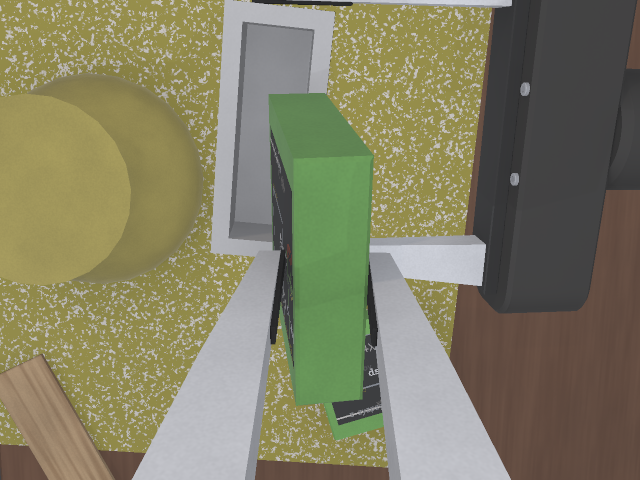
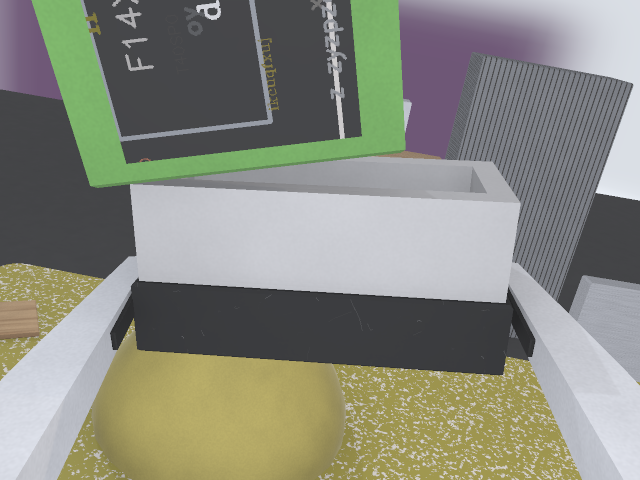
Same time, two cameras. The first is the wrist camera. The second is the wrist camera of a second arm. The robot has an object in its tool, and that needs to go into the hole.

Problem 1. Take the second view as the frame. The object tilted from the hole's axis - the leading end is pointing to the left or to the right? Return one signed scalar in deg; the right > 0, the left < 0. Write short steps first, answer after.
Leading end at [250, 157]
30 mm back along its center line: [226, 18]
If it were straight, that would be at [247, 16]
The difference has a component of 20.5 px to the left
At about 4.89 px/mm, that's 20.5 / 4.89 = 4.2 mm
Its rear end leans asin(4.2 / 30) = 8° that way, so its leading end points to the right
Answer: +8
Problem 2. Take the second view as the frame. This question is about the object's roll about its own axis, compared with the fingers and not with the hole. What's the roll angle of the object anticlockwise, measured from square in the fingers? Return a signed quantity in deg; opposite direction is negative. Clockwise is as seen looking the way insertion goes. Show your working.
Across its leading end, its midline runs from [107, 173] to [395, 140]
Square in the fingers, that would run from [108, 173] to [395, 140]
So it's rolled about 0°
Answer: 0
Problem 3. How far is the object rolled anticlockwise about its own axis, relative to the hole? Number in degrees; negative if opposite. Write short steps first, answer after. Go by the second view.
Across its leading end, its midline runs from [107, 173] to [395, 140]
Matched to the hole, that would run from [112, 168] to [396, 146]
So it's rolled about 6° anticlockwise
Answer: +6
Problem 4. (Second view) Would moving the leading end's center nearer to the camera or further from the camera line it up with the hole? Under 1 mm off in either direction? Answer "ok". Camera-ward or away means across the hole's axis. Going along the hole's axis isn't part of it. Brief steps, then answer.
Leading end at [250, 157], hole at [327, 171]
Gap along the axis ≈ 5.6 mm
Pushed straight in, it lands at [251, 181]
Its miss has a component of 10.0 px nearer to the camera
Scale that way ≈ 1.16 px/mm
Offset = 10.0 / 1.16 = 8.6 mm
Answer: Further
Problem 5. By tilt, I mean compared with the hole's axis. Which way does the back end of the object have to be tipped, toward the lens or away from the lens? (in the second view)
Away from the lens
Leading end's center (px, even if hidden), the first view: [297, 193]
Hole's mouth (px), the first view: [269, 138]
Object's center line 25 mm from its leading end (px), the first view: [307, 222]
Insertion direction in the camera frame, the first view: [-0.04, -0.30, 0.95]
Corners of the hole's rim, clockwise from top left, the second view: [164, 177], [193, 154], [472, 166], [487, 193]
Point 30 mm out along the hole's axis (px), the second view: [330, 43]
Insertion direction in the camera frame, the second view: [-0.02, 0.93, 0.37]
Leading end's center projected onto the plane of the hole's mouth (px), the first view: [297, 189]
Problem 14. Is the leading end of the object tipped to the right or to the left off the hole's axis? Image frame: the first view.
Left
